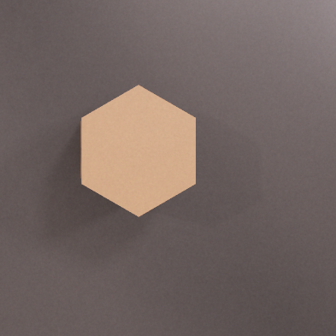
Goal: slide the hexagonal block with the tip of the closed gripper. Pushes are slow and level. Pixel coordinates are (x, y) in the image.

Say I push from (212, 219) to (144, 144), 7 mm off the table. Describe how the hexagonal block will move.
It slides, and turns counterclockwise by about 30° (seen from above).
